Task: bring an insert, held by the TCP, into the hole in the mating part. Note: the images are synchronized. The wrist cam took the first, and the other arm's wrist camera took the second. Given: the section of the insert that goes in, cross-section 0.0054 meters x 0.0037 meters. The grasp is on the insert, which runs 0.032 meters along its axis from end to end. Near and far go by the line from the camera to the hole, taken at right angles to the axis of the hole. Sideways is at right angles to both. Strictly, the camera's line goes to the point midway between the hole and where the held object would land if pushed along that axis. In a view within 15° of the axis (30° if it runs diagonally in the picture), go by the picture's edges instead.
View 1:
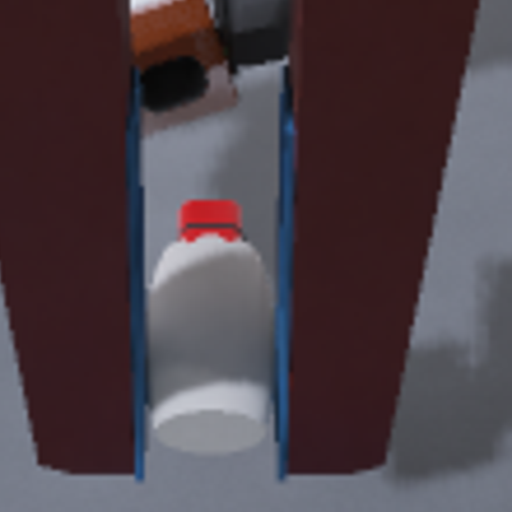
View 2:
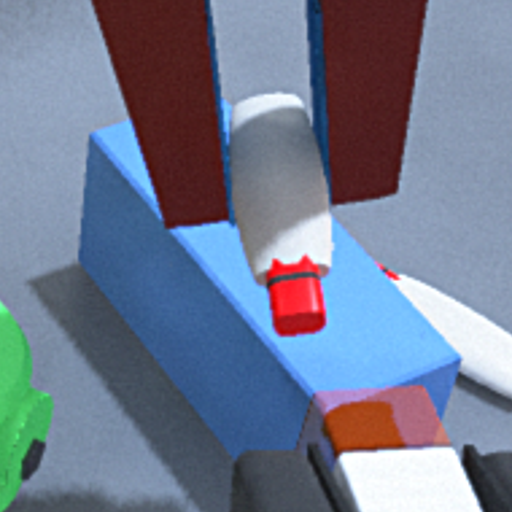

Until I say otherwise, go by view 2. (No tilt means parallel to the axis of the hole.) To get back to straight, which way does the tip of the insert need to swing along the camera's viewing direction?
Toward the camera
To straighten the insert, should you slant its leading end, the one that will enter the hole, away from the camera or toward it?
toward
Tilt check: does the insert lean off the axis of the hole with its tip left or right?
Left
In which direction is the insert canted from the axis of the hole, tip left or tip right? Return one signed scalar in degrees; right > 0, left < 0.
-10
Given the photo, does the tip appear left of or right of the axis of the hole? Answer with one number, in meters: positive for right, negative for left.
-0.0016
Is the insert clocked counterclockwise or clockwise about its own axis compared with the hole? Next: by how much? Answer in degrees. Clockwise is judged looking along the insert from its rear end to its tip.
17° clockwise
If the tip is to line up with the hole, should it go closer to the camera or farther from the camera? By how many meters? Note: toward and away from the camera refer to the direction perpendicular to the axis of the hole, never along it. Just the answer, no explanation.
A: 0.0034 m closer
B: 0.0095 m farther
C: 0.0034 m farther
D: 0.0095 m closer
A
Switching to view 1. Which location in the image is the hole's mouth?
(171, 84)
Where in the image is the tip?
(210, 217)
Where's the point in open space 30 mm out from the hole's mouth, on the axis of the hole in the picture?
(226, 263)
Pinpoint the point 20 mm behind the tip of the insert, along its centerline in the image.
(210, 342)
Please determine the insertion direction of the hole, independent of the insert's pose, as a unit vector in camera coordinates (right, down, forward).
[-0.13, -0.59, 0.80]
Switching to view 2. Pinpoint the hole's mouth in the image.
(357, 420)
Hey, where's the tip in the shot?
(299, 324)
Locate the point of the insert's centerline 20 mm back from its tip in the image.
(277, 183)
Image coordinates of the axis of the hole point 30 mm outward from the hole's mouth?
(272, 215)
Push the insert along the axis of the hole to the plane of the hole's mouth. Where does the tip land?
(350, 448)
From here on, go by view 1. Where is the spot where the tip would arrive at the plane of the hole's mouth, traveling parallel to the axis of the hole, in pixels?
(180, 119)
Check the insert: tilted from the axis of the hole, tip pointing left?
No
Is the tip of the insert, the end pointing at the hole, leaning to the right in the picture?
Yes
